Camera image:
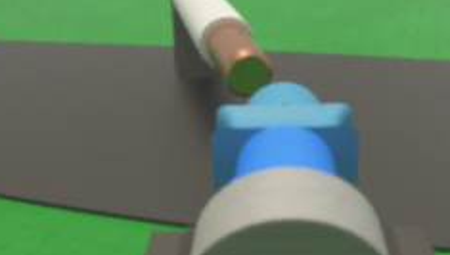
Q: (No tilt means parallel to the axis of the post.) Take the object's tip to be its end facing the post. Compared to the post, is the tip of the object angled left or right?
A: Right.

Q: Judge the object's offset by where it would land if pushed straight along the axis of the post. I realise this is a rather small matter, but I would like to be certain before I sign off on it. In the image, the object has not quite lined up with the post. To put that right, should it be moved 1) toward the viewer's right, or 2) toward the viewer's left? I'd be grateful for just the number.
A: 1

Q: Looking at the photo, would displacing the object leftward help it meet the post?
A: No

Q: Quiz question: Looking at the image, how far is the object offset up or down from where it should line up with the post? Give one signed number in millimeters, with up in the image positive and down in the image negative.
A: +5 mm

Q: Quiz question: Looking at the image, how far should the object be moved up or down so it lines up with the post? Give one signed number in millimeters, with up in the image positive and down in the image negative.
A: -5 mm

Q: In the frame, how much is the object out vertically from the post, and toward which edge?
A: 5 mm, toward the top edge
